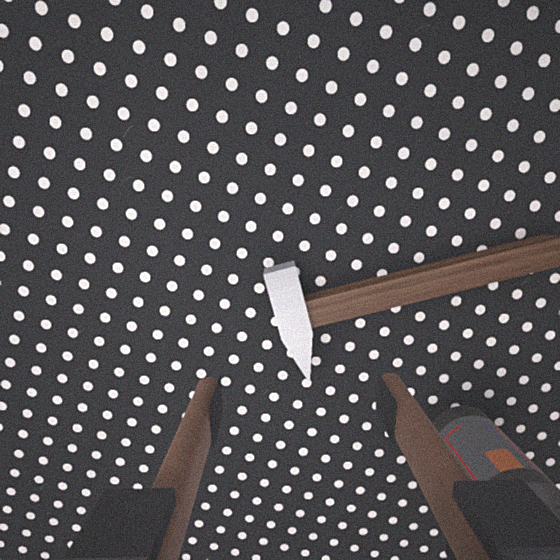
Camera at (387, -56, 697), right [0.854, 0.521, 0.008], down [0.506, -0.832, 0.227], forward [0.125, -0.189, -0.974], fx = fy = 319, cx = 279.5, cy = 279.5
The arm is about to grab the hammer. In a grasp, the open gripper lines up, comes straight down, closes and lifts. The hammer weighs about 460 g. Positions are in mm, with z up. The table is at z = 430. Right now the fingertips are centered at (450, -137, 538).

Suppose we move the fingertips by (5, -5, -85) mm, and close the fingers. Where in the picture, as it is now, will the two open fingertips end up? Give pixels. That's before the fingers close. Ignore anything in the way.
(241, 342) and (345, 339)

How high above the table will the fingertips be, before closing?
23 mm

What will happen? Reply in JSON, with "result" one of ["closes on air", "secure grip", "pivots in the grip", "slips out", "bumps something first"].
{"result": "secure grip"}
